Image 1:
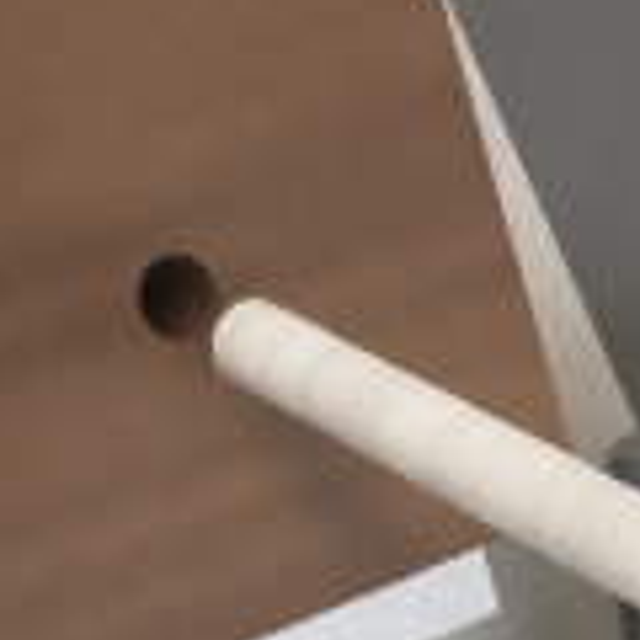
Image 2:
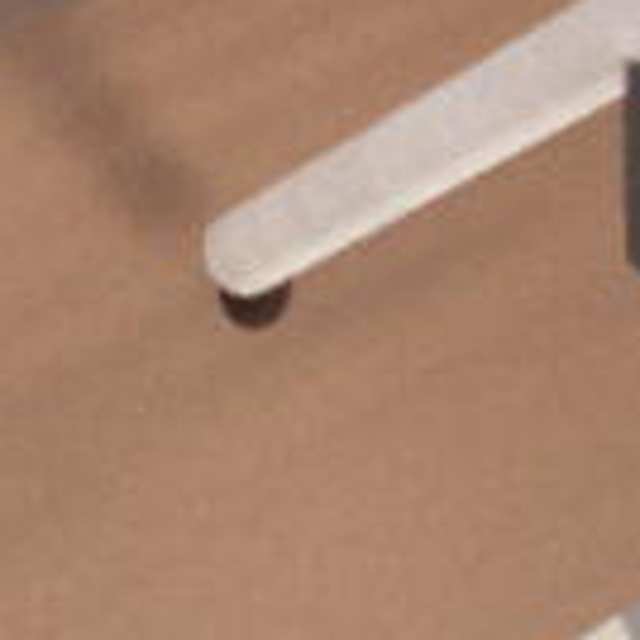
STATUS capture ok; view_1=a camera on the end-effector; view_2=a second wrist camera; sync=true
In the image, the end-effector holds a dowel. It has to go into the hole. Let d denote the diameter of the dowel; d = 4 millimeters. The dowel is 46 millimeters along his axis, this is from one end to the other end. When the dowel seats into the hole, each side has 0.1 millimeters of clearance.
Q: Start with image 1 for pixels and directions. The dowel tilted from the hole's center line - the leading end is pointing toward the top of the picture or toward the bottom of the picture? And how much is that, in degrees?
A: Up, 20°
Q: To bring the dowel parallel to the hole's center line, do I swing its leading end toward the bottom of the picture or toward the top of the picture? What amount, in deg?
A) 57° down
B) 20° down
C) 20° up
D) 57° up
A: B
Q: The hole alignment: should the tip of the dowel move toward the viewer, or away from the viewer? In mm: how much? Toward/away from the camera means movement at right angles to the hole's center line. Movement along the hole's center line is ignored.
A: Toward, 1.9 mm
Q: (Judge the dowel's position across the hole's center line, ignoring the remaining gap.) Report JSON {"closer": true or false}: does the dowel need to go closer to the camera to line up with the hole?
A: {"closer": true}
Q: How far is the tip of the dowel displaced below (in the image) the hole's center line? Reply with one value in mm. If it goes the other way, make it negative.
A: +2.6
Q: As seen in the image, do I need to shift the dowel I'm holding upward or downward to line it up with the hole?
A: upward
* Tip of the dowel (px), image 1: [250, 341]
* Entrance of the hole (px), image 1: [178, 298]
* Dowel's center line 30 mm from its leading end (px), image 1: [631, 544]
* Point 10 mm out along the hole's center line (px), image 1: [291, 276]
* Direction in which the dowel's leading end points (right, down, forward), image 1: [-0.62, -0.34, 0.71]
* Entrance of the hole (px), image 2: [256, 288]
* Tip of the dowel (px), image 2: [241, 253]
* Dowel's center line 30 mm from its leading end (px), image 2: [603, 47]
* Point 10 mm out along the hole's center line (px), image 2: [372, 306]
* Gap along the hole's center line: 2.5 mm
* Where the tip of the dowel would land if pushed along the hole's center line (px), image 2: [214, 249]
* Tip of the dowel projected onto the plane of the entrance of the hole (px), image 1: [222, 345]
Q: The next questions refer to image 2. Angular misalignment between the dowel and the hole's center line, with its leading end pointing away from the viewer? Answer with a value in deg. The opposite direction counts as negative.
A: +5
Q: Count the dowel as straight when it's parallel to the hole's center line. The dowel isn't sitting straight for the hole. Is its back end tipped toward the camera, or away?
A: Toward
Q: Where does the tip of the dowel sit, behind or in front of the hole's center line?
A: In front
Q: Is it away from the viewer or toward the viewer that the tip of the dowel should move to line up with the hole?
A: Away
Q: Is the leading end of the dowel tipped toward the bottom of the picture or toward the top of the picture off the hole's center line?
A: Down
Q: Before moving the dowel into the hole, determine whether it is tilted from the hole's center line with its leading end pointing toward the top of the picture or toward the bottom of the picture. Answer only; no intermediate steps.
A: Down
